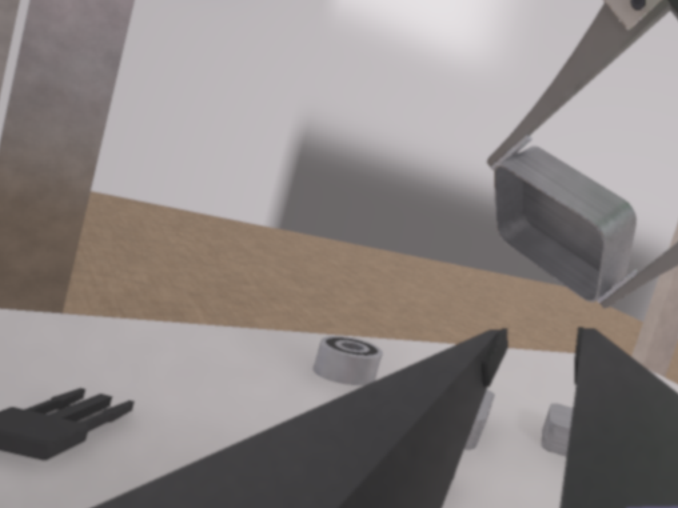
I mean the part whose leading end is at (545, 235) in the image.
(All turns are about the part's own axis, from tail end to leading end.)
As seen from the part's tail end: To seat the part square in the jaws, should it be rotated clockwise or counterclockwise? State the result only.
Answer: counterclockwise

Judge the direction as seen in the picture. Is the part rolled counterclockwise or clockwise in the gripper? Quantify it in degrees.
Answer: counterclockwise, 28°

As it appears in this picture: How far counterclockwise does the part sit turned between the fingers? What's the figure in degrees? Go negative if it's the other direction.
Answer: 28
